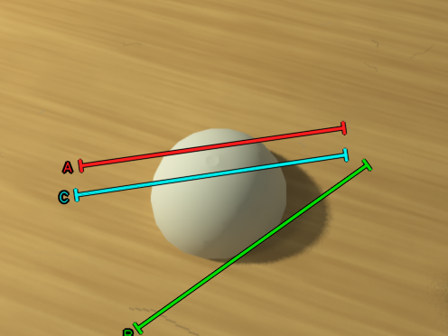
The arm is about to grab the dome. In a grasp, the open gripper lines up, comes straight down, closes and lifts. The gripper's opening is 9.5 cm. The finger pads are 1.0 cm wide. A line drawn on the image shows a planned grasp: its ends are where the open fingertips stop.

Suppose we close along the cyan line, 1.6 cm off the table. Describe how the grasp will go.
It slips out of the fingers as they lift.
